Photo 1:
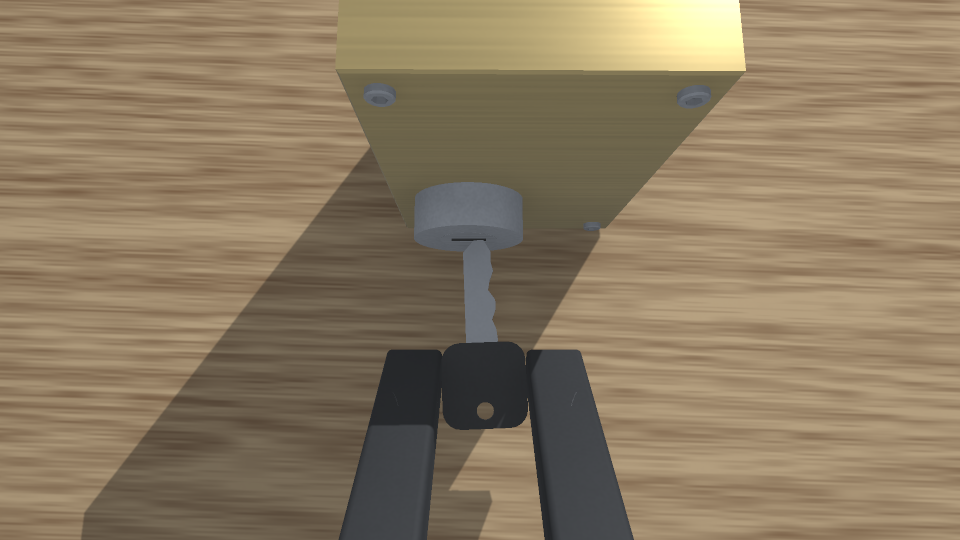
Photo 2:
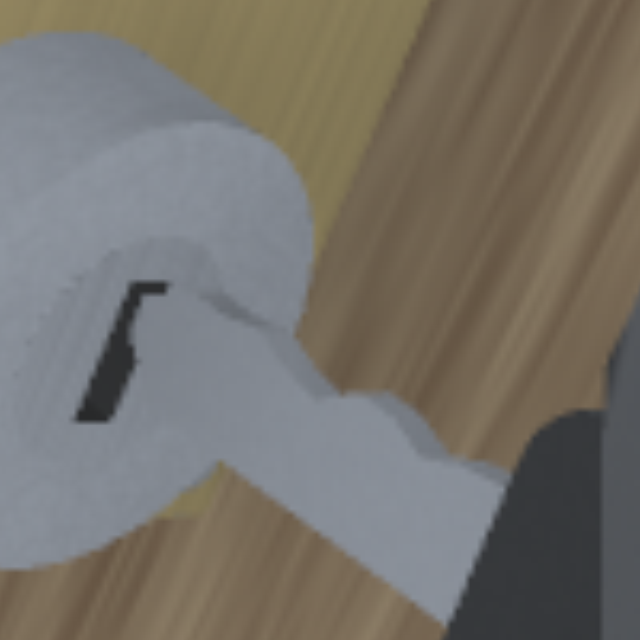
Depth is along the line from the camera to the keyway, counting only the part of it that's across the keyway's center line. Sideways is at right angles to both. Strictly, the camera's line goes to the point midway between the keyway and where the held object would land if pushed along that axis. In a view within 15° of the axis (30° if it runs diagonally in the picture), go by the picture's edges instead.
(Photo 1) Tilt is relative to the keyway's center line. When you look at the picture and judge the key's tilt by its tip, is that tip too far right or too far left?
The tip is too far left.

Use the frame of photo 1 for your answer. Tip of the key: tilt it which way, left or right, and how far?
2.2° to the right

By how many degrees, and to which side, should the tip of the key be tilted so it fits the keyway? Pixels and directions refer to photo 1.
2.2° to the right

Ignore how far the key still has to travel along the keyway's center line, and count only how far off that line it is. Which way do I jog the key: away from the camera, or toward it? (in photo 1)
toward

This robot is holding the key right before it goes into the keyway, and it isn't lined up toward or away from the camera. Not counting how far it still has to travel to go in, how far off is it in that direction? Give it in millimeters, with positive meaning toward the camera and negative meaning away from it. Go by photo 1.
-0.9 mm

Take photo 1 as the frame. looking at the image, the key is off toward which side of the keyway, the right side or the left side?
the right side

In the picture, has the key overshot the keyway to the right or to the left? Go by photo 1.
It has overshot to the right.
